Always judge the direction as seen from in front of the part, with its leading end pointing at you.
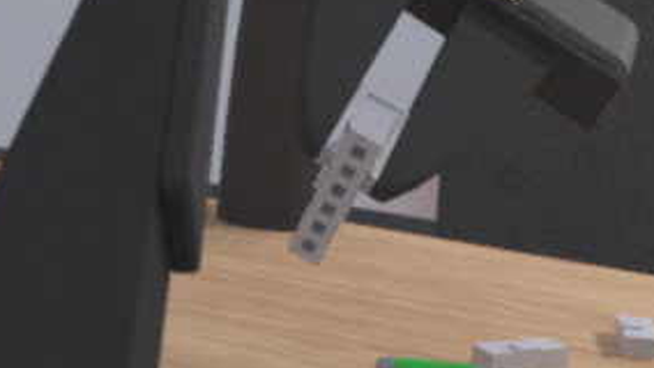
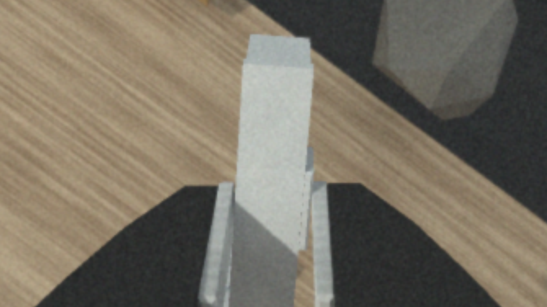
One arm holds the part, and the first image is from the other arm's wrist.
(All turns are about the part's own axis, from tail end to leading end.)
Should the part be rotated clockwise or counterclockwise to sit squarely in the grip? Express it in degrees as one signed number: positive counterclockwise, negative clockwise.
-5
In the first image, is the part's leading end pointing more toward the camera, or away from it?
Toward
